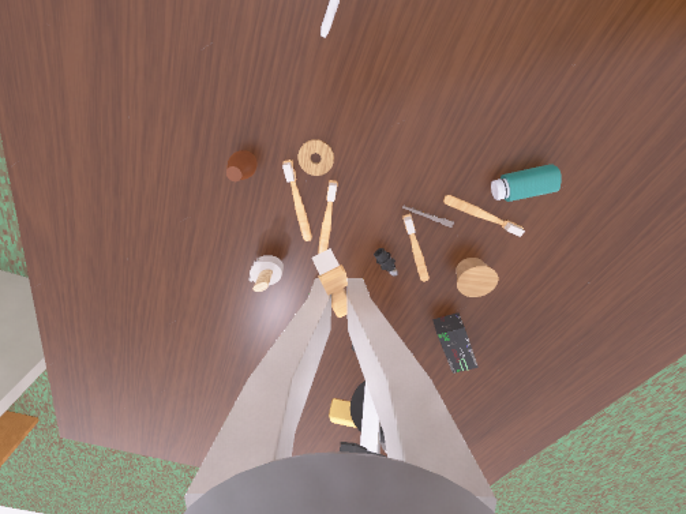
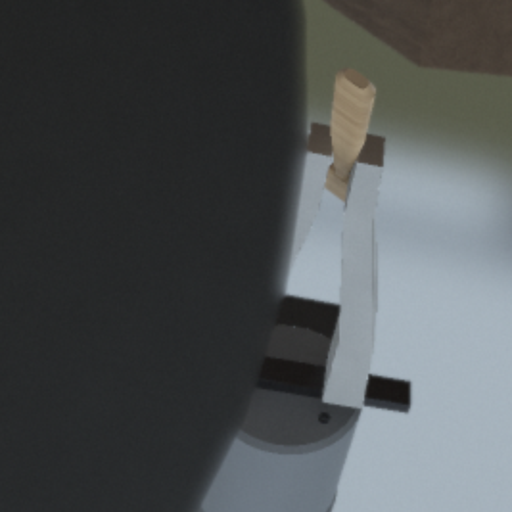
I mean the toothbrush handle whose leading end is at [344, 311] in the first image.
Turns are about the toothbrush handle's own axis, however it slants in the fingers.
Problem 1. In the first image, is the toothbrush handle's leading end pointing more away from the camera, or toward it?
Away
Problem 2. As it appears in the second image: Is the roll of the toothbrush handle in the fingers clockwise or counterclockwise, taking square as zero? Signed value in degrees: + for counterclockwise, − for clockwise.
-27
